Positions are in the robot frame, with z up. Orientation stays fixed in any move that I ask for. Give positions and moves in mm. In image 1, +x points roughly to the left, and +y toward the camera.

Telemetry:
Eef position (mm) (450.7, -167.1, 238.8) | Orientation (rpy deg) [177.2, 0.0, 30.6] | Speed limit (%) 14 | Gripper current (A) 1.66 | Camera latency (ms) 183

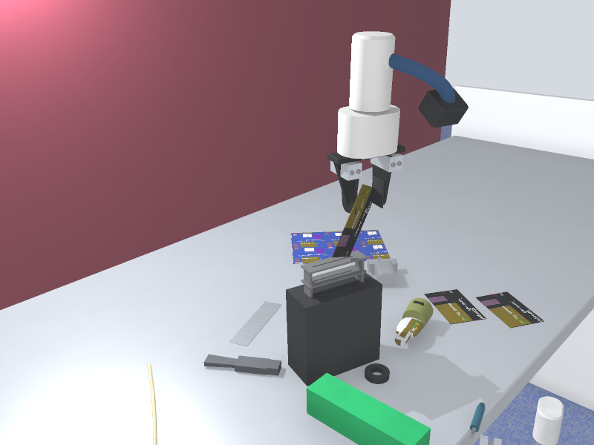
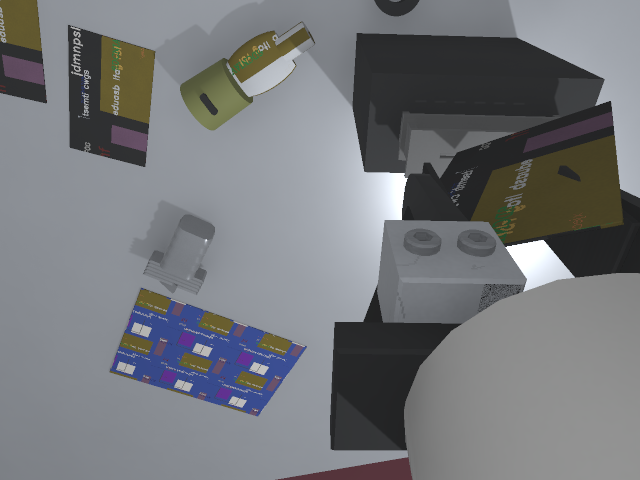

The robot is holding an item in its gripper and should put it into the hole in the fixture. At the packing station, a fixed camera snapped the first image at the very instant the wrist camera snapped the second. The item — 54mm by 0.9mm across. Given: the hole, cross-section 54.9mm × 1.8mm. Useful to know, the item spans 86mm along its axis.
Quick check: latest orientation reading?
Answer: [177.2, 0.0, 30.6]
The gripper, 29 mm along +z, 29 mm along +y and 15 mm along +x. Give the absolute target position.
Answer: (465.7, -138.1, 267.8)
